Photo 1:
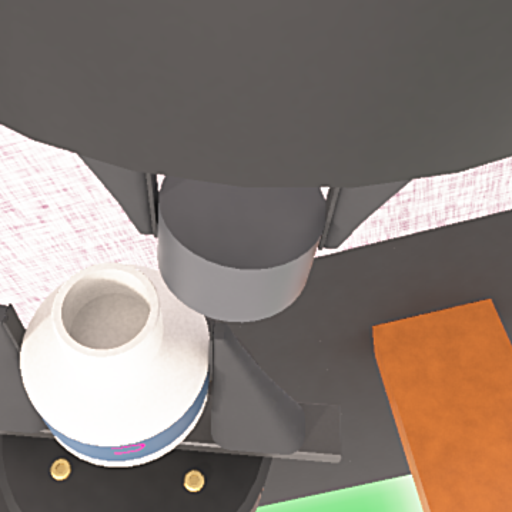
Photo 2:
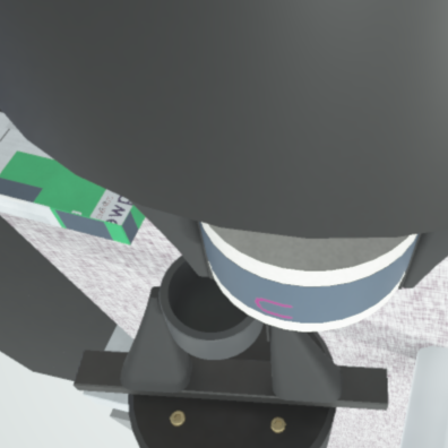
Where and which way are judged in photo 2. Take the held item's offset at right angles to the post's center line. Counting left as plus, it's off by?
21.5 mm

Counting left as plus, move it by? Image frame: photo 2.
-21.5 mm

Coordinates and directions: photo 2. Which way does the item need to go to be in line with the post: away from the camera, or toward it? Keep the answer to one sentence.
It needs to go toward the camera.

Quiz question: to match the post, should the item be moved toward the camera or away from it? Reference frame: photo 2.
Toward it

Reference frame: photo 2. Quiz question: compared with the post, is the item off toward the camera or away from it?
Away from it

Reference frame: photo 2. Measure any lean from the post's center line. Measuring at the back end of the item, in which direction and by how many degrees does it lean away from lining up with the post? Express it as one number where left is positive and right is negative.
+3°

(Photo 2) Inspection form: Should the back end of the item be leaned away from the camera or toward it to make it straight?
The back end should be leaned 7° toward the camera.

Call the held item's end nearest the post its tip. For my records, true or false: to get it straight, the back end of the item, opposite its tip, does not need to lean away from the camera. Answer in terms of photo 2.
True

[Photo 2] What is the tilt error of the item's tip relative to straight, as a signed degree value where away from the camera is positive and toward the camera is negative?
-7°
